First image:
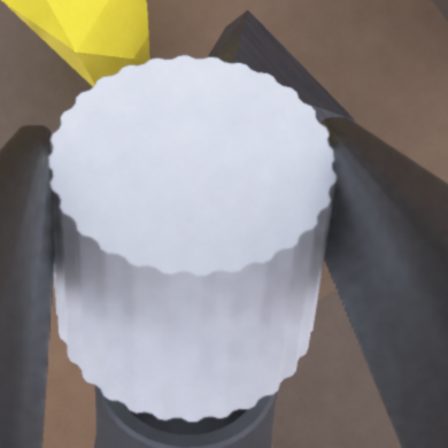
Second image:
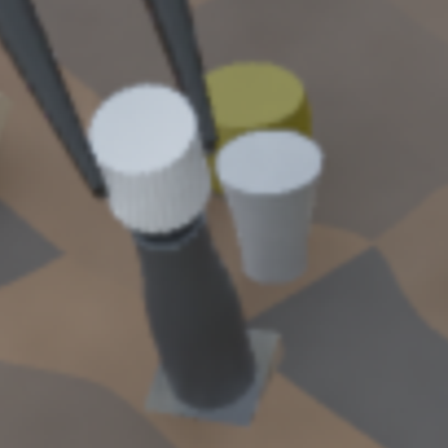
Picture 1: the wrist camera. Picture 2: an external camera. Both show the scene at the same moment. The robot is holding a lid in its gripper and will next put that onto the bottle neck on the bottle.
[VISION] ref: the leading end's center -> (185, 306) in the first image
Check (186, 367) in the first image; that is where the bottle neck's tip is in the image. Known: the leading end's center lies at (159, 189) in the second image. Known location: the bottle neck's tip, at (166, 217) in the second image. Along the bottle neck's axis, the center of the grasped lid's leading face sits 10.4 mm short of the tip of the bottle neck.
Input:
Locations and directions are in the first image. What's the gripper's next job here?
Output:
It's lined up and straight, so guide it straight on.
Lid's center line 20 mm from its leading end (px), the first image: (191, 170)
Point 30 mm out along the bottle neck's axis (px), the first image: (195, 173)
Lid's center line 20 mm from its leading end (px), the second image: (143, 134)
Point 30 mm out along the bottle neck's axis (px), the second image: (142, 136)
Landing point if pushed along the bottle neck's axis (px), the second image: (167, 217)
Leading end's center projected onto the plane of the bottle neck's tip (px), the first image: (182, 367)
